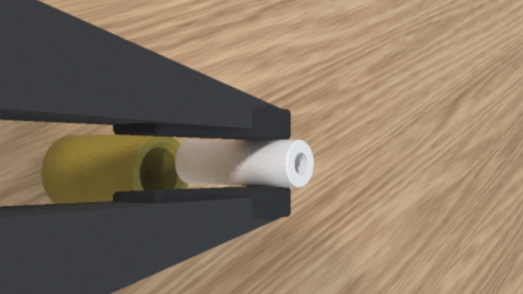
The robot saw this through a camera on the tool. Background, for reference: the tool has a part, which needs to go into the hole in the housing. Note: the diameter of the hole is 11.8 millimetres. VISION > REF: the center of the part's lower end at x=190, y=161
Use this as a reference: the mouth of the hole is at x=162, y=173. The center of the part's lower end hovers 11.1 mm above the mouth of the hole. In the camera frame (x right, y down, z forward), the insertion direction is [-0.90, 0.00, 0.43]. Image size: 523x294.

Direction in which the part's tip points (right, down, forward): [-0.90, -0.02, 0.44]
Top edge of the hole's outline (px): x=163, y=147
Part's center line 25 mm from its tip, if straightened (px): x=287, y=161
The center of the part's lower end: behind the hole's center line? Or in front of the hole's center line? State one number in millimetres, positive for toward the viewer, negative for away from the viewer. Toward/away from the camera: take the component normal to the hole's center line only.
3.4
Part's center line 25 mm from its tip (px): x=287, y=163
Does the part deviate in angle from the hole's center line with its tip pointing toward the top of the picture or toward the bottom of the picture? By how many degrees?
Up, 1°
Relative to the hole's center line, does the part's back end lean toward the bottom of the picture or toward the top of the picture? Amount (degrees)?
Down, 1°
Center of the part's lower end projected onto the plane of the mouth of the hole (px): x=151, y=161
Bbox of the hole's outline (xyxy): [143, 147, 181, 199]
